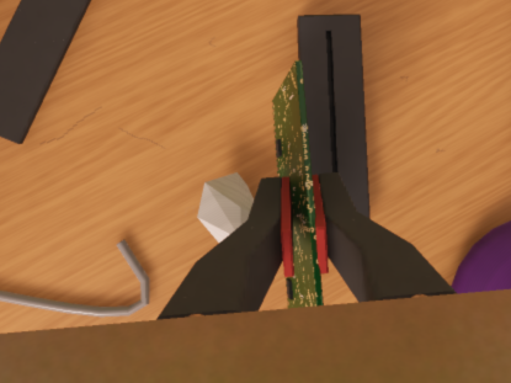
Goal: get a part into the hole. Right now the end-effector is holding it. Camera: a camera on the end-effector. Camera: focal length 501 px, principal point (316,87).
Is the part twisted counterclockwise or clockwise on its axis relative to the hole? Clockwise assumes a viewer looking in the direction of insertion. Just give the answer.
counterclockwise
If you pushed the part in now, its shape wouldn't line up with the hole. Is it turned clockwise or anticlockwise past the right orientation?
It's turned anticlockwise past it.
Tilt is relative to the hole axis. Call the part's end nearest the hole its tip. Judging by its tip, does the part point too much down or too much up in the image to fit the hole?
down
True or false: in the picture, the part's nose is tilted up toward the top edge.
False
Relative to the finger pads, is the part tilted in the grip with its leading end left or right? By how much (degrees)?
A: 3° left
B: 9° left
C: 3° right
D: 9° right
B
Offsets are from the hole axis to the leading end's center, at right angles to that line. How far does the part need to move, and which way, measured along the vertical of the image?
27 mm toward the top
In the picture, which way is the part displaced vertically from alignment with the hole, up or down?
Down
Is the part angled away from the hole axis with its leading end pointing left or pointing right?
left
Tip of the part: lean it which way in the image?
Right
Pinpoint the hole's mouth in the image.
(332,120)
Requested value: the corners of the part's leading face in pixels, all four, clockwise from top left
(271,104), (276,104), (292,303), (287,303)
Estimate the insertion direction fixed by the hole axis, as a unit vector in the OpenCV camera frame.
[-0.10, 0.07, 0.99]
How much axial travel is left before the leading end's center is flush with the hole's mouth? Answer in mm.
Can't tell exactly when looking along the axis: roughly 14 to 33 mm. A side view would help.
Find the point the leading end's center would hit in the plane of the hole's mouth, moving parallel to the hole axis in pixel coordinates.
(280,193)
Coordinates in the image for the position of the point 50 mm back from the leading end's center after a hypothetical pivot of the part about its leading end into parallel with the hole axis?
(287,233)
